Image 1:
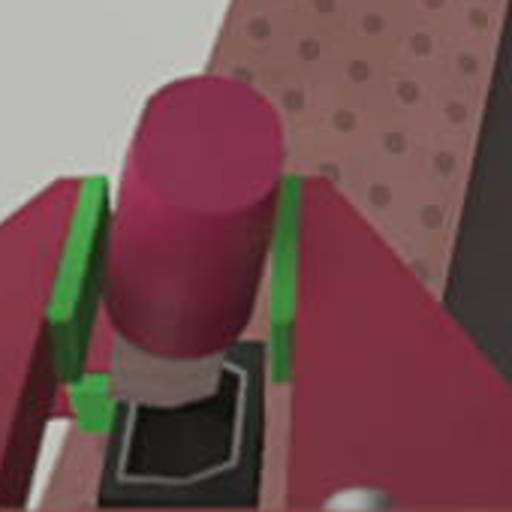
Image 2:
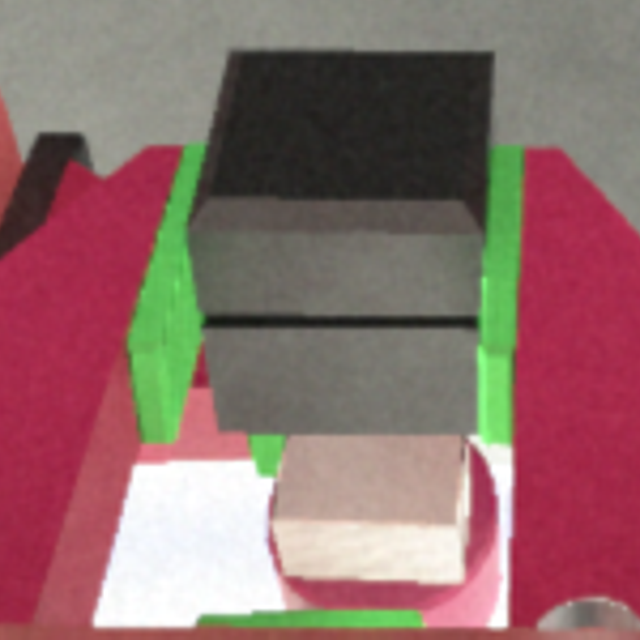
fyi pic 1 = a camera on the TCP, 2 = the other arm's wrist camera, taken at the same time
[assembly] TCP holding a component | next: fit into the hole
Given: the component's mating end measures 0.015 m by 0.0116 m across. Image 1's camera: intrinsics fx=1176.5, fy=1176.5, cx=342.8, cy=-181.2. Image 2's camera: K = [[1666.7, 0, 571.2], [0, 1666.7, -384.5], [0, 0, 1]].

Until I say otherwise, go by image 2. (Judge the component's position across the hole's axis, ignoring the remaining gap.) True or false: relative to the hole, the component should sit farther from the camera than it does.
True
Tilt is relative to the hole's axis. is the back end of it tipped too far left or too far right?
right
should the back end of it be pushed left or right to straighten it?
left
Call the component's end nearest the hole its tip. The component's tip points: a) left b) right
a
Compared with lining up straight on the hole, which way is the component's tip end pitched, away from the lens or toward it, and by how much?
Toward the lens, 9°
